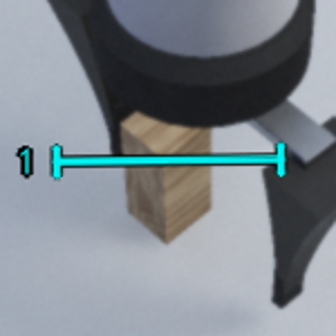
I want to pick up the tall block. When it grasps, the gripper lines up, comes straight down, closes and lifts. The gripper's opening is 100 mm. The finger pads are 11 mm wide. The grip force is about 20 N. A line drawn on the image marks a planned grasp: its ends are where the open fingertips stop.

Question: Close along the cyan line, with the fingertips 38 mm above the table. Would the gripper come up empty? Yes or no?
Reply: No
